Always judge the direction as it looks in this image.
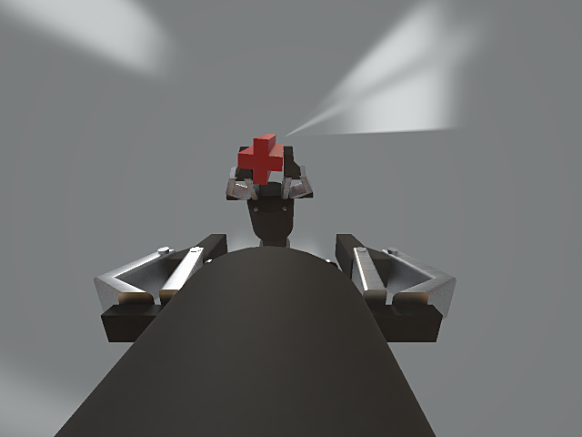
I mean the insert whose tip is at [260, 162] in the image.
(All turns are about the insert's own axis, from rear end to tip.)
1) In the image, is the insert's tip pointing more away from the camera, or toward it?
toward
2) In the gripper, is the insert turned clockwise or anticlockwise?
clockwise
